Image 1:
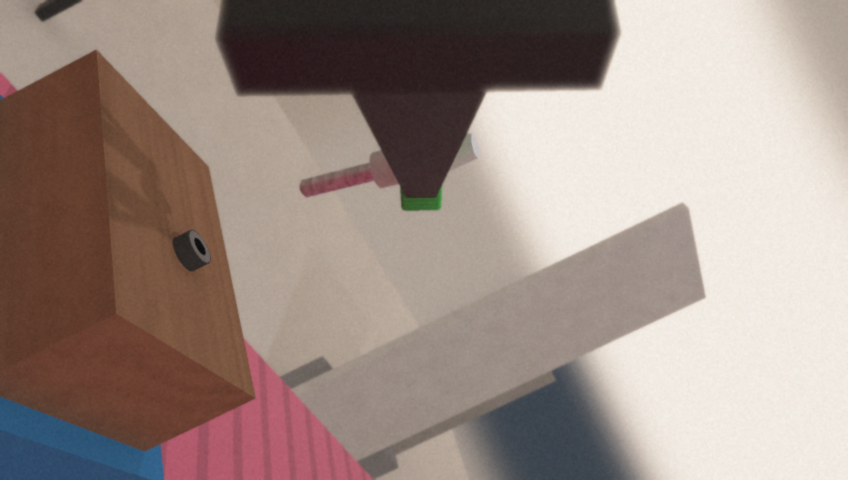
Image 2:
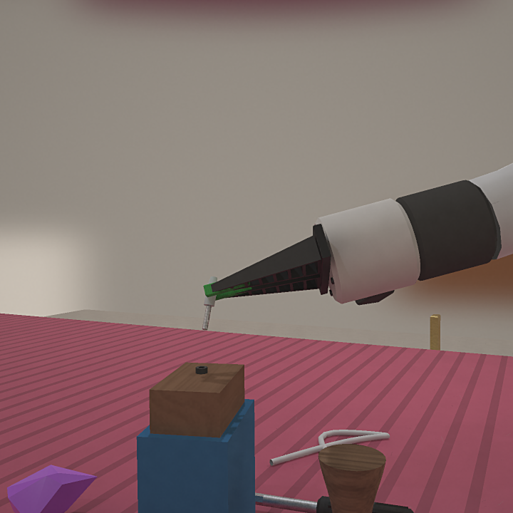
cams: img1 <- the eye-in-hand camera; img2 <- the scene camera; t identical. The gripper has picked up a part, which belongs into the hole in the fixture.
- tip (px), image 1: (302, 188)
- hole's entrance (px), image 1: (199, 246)
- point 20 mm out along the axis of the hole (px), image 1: (279, 206)
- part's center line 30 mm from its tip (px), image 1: (431, 156)
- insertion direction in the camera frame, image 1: [-0.90, 0.44, 0.07]
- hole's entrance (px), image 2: (201, 367)
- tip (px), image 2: (204, 329)
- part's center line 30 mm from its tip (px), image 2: (211, 289)
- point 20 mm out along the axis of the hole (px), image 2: (201, 339)
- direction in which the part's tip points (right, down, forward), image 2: [-0.15, 0.95, -0.29]
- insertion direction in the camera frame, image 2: [0.01, 1.00, 0.04]
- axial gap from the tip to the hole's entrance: 26.9 mm
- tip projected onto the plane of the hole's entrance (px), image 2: (205, 367)
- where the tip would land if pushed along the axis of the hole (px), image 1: (193, 243)

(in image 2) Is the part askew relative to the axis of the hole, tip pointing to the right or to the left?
left

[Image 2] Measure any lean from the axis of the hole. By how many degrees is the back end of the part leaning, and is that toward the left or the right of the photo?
11°, toward the right.

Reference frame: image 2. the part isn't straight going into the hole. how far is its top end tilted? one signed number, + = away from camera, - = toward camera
+18°

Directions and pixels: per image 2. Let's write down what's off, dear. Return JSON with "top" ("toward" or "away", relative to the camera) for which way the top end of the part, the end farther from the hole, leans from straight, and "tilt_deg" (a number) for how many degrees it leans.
{"top": "away", "tilt_deg": 18}
